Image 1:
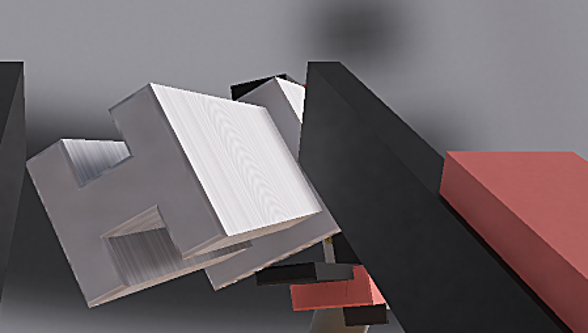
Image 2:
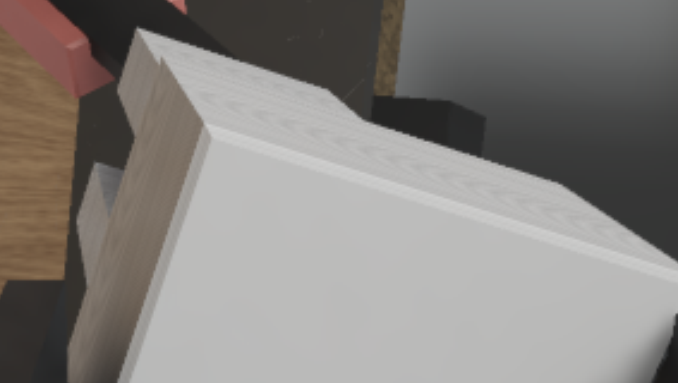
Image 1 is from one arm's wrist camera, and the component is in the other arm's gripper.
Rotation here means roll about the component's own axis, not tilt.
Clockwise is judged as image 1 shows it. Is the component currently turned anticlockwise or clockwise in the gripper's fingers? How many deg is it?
anticlockwise, 18.7°
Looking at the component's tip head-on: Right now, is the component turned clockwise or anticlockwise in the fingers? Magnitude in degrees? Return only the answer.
anticlockwise, 18.7°
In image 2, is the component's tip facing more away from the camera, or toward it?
away
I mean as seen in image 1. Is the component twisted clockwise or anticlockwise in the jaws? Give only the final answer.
anticlockwise
